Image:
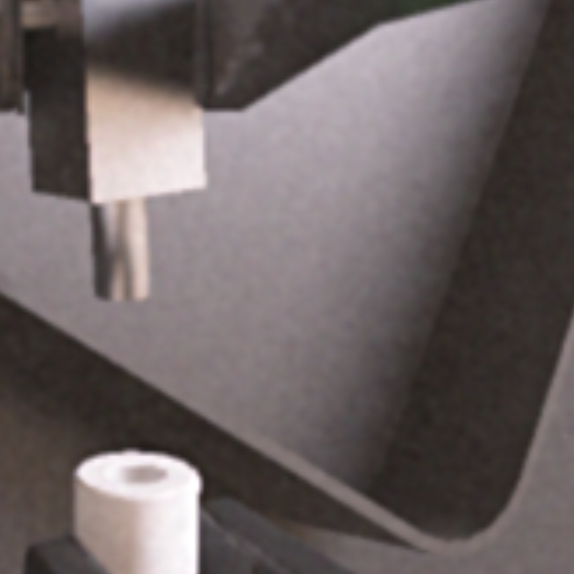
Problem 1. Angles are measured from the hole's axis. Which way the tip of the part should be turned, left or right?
It should be turned to the left.
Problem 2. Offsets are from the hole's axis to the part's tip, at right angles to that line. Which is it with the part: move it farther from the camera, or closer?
Move it closer to the camera, 6.6 mm.
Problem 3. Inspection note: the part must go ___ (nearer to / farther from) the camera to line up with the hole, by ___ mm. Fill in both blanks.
Nearer to, 6.6 mm
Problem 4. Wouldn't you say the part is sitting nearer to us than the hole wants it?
No
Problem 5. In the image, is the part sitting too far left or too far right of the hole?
Left
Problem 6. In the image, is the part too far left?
Yes
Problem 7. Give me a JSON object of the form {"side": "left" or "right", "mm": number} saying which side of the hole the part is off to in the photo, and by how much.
{"side": "left", "mm": 2.1}
